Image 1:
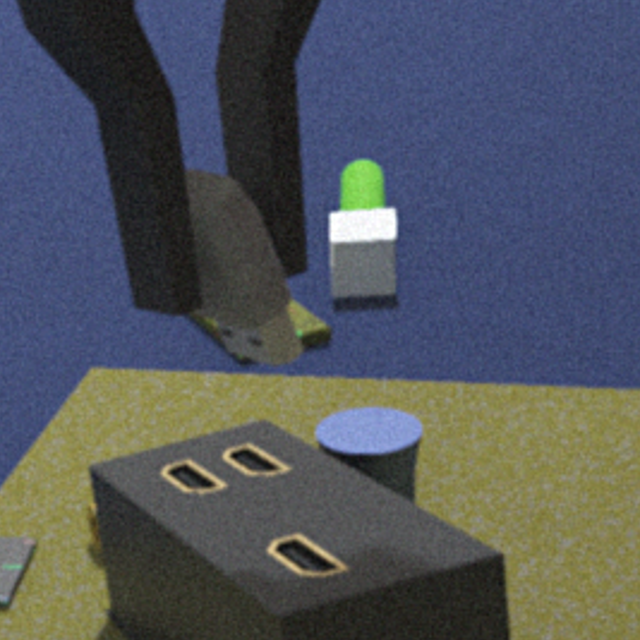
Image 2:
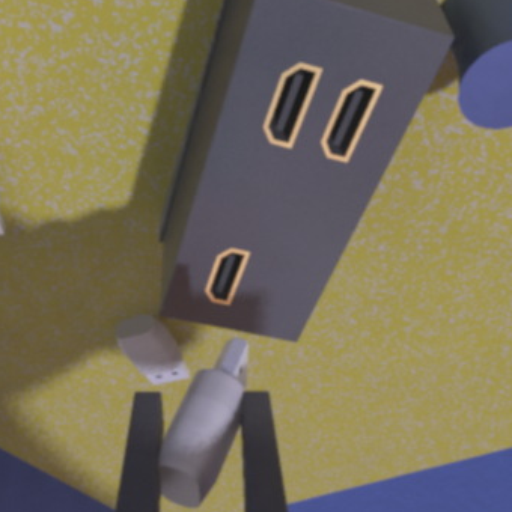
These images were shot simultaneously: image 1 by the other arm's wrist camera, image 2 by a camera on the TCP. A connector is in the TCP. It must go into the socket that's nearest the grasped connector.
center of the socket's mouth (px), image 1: (303, 556)
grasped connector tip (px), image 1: (261, 350)
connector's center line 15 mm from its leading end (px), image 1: (228, 271)
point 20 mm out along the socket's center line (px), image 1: (288, 433)
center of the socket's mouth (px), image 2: (225, 276)
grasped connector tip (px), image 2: (236, 359)
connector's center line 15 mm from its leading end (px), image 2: (208, 420)
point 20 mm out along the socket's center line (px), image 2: (227, 339)
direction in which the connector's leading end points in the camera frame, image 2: [0.36, -0.78, 0.51]
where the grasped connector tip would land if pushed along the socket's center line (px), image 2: (233, 255)
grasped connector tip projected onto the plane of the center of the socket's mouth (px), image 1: (284, 543)
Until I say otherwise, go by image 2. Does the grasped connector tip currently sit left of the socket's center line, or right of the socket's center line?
right
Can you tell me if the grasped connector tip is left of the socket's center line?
no
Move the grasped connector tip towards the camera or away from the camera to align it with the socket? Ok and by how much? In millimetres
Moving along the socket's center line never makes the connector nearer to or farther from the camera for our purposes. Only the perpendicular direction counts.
6.0 mm away
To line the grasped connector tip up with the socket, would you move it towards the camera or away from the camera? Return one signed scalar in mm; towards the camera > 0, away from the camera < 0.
-6.0
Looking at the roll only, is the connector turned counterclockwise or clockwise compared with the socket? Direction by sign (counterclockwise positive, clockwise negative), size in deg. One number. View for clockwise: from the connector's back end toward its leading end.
+15.5
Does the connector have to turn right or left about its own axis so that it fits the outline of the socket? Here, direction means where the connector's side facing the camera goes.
right
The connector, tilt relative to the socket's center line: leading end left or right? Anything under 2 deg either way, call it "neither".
right
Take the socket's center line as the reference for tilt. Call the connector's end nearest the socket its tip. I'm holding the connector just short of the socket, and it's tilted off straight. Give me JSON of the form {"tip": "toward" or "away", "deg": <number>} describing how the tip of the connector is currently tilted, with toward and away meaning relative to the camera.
{"tip": "toward", "deg": 5.4}
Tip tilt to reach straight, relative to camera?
5.4° away from the camera.
